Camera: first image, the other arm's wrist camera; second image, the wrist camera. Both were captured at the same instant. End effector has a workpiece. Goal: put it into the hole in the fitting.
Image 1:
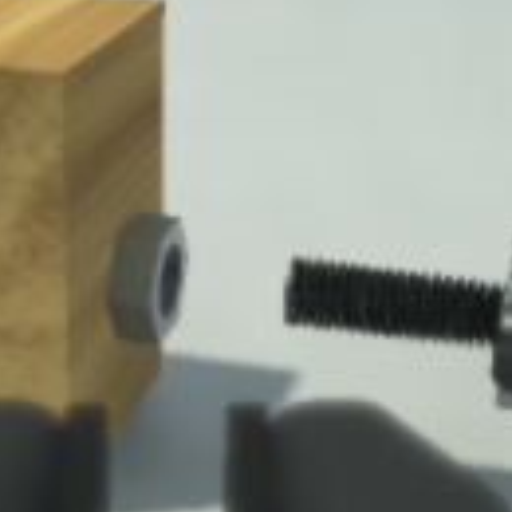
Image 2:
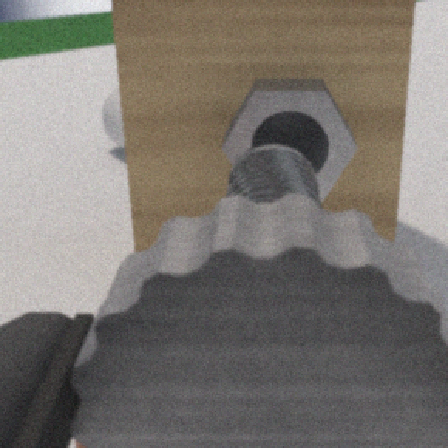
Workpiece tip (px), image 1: (290, 290)
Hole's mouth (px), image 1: (170, 281)
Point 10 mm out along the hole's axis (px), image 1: (213, 287)
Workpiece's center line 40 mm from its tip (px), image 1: (474, 313)
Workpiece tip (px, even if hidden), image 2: (272, 185)
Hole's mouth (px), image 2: (289, 148)
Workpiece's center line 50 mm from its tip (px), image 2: (272, 369)
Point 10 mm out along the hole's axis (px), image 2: (291, 165)
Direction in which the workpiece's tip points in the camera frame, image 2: [0.00, -0.41, 0.91]
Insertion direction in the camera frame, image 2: [0.00, -0.41, 0.91]
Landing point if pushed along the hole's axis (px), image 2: (272, 133)
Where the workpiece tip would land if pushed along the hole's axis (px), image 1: (165, 273)
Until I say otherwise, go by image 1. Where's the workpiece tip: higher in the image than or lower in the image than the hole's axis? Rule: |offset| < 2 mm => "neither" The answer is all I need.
neither
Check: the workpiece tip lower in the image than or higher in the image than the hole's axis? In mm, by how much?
Higher, 1.6 mm
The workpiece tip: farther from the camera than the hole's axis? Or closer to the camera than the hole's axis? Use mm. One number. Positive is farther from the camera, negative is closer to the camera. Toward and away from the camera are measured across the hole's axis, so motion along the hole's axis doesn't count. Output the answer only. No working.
-4.8
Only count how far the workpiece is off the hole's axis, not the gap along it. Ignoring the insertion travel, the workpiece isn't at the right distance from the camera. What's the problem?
It's too close to the camera.
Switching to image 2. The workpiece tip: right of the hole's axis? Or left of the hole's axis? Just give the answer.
Left
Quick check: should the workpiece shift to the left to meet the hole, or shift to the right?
It should shift to the right.
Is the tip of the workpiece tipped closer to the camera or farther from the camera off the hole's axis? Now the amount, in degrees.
0°
